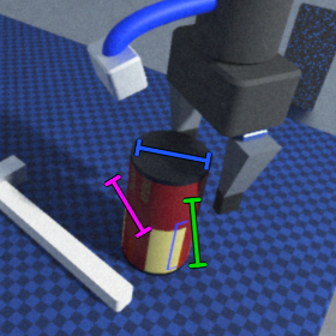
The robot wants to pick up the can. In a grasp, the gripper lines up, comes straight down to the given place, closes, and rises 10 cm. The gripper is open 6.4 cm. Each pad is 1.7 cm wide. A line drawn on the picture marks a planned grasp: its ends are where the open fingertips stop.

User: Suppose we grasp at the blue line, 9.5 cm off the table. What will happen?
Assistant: It slips out as the fingers close.
